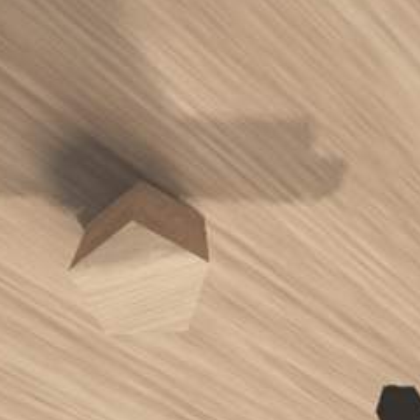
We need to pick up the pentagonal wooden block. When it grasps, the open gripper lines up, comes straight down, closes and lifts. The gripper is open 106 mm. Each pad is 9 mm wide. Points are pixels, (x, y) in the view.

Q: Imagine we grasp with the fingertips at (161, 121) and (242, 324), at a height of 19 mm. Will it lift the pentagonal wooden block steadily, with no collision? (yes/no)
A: no
